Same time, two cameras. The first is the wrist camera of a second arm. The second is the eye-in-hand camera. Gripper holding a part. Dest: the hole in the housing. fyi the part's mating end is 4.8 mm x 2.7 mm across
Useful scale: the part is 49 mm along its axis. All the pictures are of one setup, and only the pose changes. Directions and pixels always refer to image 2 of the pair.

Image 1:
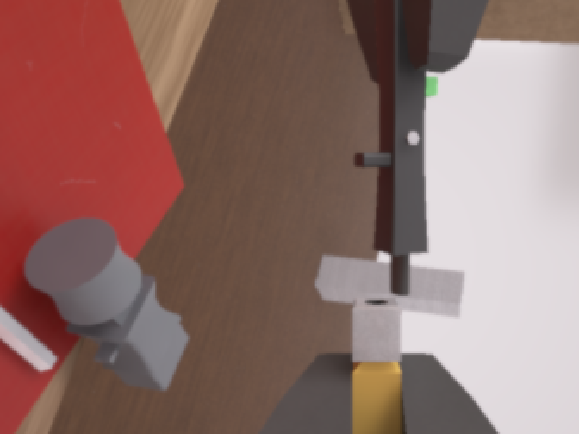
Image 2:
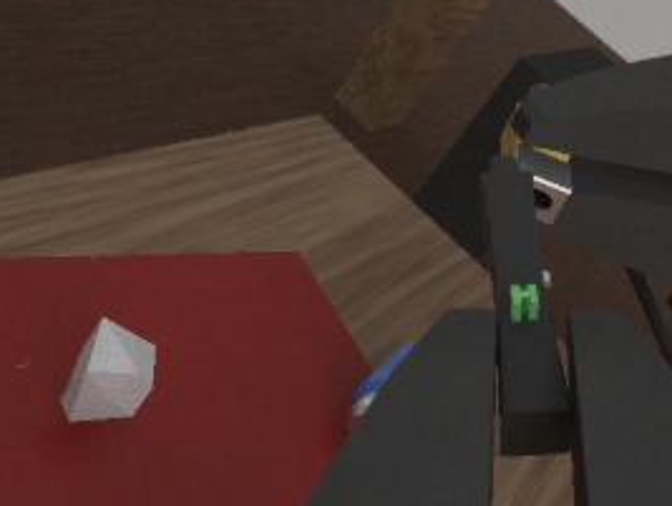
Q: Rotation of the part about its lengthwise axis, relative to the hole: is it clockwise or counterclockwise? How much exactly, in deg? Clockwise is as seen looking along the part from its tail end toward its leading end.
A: Counterclockwise, 24.2°
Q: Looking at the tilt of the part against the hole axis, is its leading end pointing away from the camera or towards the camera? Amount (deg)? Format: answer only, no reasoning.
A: Towards, 2.5°
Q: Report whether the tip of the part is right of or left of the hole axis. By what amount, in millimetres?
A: Left, 5.1 mm
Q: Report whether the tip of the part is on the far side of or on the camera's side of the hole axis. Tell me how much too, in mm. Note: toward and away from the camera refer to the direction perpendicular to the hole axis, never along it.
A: Camera's side, 7.0 mm
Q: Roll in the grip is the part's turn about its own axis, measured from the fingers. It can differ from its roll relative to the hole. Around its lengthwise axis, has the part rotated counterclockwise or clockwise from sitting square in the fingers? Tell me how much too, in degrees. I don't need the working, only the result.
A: Clockwise, 0.1°
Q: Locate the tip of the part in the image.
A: x=502, y=162

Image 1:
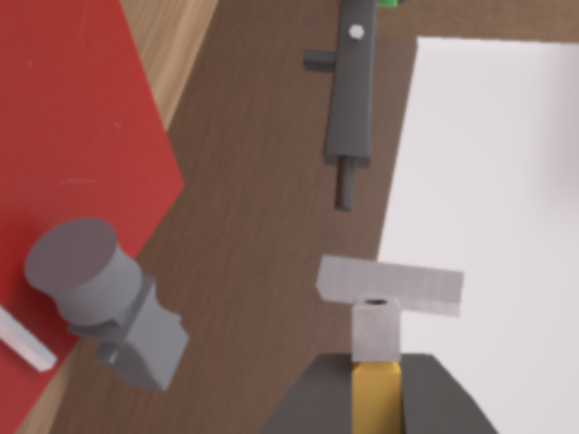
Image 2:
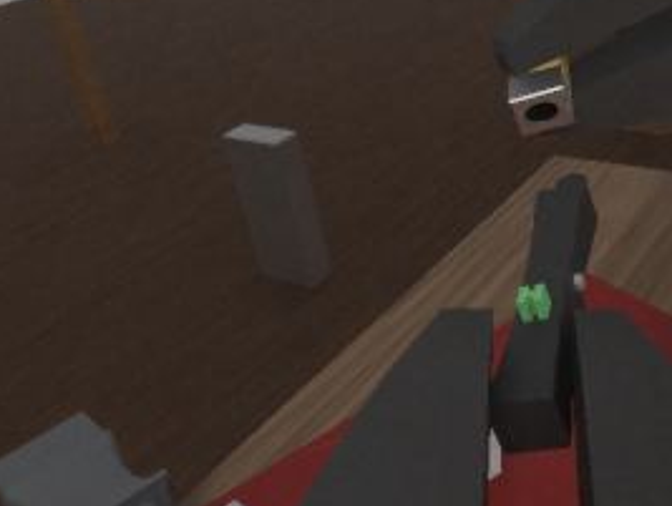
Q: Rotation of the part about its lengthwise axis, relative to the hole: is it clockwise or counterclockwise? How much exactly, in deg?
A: Counterclockwise, 1.0°
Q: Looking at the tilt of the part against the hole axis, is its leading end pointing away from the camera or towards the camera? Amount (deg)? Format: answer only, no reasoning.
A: Away, 2.6°
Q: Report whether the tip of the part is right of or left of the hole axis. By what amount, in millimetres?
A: Right, 4.1 mm
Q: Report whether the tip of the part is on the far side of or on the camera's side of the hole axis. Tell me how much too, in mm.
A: Far side, 4.3 mm
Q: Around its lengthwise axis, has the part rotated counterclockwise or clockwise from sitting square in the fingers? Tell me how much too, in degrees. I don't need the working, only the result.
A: Counterclockwise, 19.2°
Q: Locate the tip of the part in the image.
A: x=572, y=181
